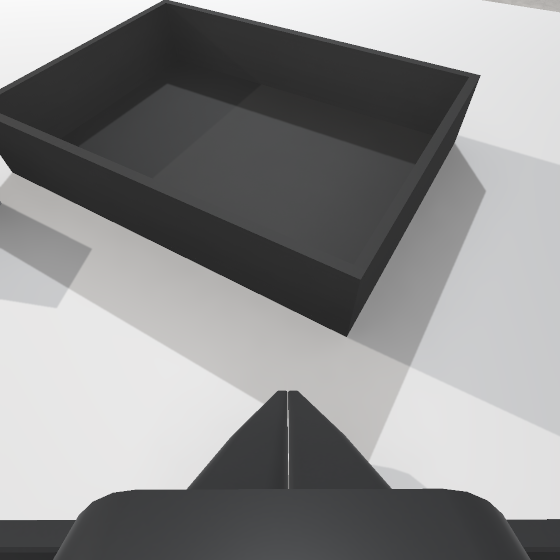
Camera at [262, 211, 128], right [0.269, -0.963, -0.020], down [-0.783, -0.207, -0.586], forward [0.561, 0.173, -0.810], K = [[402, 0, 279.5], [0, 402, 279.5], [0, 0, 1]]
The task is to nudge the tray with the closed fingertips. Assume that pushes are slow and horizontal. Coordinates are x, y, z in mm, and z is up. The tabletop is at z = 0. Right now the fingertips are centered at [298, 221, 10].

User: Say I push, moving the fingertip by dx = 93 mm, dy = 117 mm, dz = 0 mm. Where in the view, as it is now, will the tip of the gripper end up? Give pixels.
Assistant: [99, 156]

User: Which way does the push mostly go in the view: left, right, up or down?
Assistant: up

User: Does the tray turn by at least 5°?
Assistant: Yes.

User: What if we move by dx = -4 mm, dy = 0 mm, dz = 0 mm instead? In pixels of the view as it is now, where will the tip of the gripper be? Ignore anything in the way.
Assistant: [284, 428]
